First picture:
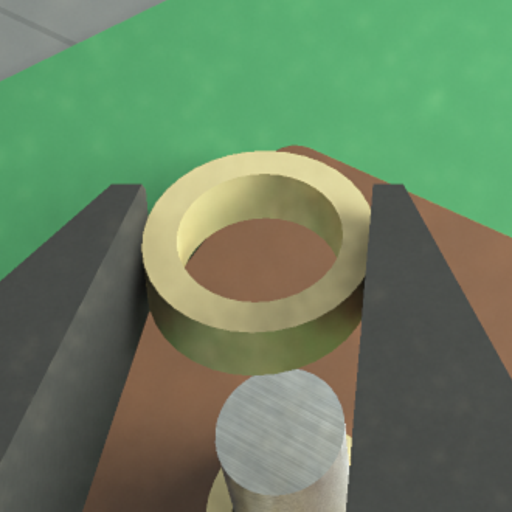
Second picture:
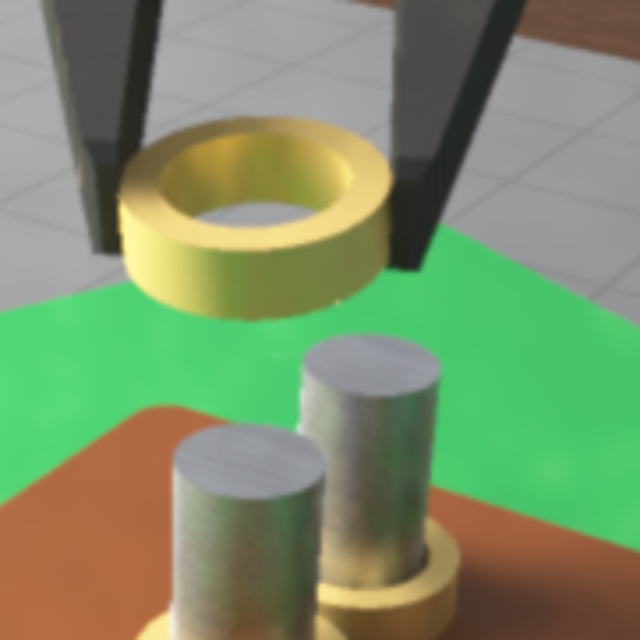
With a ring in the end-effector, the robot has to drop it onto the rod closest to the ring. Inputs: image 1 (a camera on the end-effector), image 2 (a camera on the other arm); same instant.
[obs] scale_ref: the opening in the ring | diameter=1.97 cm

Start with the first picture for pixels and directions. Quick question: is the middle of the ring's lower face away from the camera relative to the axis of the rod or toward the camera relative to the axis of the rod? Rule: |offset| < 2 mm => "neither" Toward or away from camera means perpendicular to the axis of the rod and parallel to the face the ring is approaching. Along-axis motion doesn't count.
Away
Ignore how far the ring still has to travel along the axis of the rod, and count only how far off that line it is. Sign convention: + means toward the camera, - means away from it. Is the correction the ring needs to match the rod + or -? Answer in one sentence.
The correction is +.
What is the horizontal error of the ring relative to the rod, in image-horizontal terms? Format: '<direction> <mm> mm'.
right 1.2 mm
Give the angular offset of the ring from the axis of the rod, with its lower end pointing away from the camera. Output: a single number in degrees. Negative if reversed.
-7
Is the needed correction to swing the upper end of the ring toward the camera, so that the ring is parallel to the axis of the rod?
Yes
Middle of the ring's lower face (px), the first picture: [261, 279]
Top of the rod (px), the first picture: [280, 429]
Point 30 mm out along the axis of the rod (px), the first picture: [258, 319]
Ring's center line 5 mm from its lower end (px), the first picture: [261, 252]
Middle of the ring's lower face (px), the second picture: [257, 250]
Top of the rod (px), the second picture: [249, 459]
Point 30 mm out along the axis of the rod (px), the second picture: [257, 214]
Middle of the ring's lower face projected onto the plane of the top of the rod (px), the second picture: [250, 486]
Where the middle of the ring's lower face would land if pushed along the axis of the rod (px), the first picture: [281, 386]
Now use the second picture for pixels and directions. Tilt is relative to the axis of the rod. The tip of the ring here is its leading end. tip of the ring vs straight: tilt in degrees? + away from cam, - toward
+8°
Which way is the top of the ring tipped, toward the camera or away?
toward
